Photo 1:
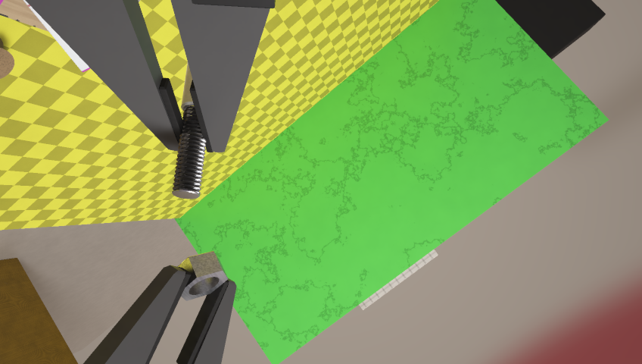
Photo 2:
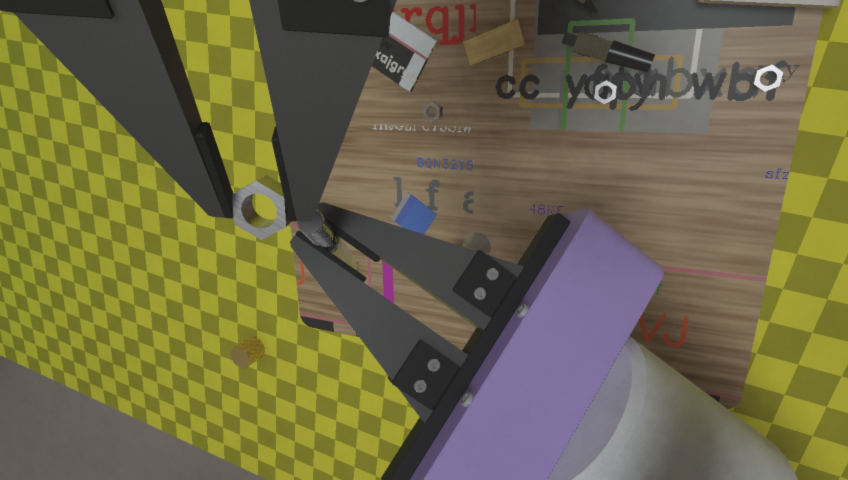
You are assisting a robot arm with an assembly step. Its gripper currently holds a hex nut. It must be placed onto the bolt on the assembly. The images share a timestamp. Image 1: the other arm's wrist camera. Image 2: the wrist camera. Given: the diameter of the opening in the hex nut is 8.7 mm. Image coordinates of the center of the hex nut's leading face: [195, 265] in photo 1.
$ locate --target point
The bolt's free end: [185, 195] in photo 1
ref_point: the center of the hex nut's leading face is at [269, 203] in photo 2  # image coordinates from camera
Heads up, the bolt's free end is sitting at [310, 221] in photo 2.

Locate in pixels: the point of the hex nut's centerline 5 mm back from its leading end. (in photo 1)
[201, 280]
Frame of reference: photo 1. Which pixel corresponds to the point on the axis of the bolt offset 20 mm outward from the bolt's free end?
[176, 265]
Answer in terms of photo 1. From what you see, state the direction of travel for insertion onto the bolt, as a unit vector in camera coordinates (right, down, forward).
[0.01, -0.94, 0.34]
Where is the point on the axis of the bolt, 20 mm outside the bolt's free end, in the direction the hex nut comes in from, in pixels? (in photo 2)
[294, 202]
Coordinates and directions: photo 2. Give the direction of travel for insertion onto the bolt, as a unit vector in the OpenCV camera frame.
[-0.02, 0.20, 0.98]
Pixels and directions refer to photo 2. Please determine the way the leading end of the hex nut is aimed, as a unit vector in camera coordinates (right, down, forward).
[0.08, -0.35, 0.93]
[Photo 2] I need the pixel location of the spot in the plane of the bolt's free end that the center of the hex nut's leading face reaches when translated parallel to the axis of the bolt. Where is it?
[287, 221]
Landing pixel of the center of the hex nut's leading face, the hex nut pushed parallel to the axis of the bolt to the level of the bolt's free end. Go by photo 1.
[203, 201]
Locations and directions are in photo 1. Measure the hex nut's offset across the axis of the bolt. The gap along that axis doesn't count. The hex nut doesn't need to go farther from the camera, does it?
No, it doesn't.
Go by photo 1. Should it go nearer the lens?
Yes
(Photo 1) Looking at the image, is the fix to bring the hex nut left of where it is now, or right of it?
The fix is to bring it left.
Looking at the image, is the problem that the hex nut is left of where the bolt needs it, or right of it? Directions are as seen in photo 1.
It's right of it.
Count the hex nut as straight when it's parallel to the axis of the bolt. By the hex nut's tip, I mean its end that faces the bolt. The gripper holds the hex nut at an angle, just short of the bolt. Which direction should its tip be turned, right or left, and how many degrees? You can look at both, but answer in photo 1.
Right, 25 degrees
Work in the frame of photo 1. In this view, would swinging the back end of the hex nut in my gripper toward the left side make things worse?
No
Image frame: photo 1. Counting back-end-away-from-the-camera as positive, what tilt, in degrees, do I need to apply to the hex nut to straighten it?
22 degrees
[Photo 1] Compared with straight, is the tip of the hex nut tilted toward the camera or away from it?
The tip is tilted 22° away from the camera.
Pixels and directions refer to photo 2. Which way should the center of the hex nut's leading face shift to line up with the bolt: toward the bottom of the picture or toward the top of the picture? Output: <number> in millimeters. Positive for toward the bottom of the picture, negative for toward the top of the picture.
-0.1
